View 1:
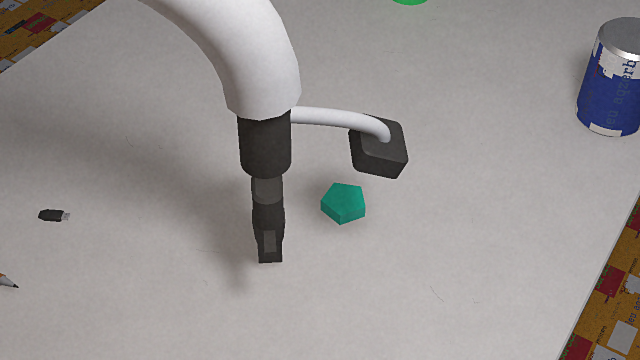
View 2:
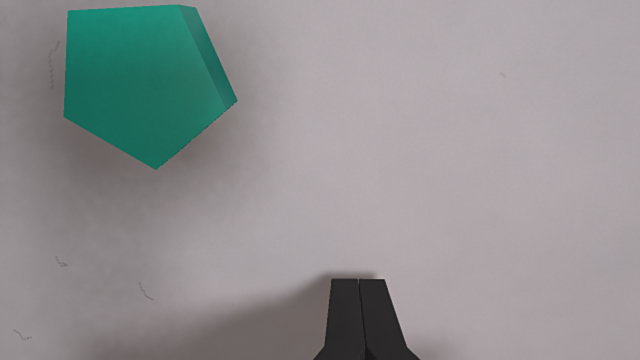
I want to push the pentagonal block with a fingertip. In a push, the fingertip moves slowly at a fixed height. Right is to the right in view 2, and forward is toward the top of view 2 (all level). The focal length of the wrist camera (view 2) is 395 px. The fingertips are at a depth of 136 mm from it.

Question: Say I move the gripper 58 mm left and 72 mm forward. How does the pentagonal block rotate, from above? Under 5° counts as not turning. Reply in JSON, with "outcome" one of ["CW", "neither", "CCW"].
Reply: {"outcome": "neither"}

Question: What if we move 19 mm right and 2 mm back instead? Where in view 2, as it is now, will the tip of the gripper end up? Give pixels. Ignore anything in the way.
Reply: (413, 312)

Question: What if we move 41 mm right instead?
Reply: (476, 307)

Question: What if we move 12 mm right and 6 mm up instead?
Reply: (395, 319)

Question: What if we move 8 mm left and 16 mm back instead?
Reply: (332, 341)
